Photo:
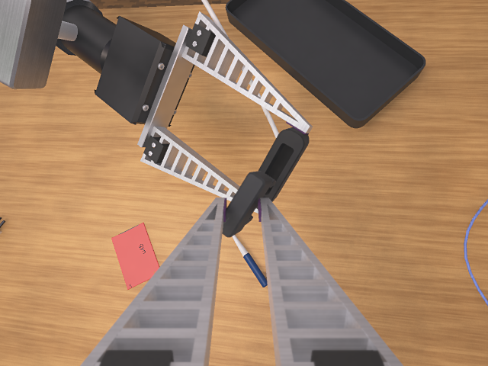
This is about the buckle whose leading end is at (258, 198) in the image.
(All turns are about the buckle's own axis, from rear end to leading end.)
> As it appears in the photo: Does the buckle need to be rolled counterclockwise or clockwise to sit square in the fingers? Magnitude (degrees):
Counterclockwise, 33°
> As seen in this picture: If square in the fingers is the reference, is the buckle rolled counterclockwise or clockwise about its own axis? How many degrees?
Clockwise, 33°
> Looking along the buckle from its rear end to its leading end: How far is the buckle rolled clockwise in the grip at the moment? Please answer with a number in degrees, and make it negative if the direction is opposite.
33
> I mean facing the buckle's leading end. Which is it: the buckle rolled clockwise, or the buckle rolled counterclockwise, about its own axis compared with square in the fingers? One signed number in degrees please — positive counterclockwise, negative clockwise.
33
